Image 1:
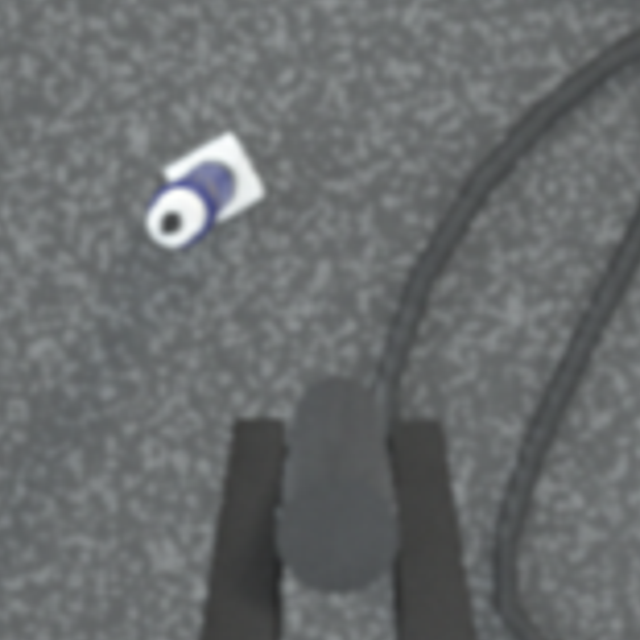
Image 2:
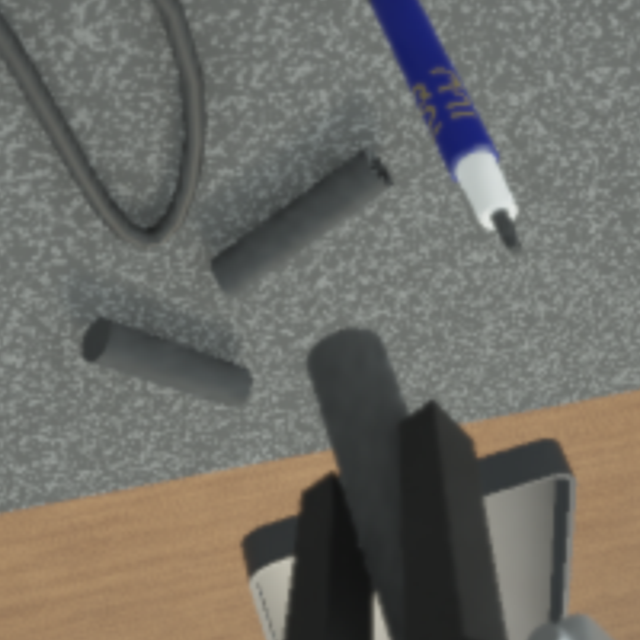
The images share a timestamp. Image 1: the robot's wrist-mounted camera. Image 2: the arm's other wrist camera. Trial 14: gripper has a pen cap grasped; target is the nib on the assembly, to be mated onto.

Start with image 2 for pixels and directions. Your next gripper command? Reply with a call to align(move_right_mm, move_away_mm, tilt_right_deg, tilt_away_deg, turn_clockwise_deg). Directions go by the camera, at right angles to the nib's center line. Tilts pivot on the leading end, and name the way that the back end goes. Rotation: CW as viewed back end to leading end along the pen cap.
align(31.3, 12.6, 0, 0, 0)
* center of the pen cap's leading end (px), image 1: (338, 421)
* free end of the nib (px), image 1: (165, 227)
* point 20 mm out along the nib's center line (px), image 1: (148, 244)
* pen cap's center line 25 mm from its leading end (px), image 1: (337, 469)
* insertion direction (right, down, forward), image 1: [-0.07, -0.15, 0.99]
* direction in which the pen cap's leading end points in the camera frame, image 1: [-0.07, -0.15, 0.99]
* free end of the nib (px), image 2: (515, 249)
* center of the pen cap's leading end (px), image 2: (344, 352)
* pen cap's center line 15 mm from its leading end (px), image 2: (372, 437)
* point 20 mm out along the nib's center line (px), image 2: (563, 346)
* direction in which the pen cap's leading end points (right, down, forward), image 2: [-0.27, -0.63, 0.73]
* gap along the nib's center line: 14.1 mm
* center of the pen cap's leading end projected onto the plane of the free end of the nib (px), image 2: (320, 280)
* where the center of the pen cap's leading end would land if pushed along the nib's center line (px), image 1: (338, 398)
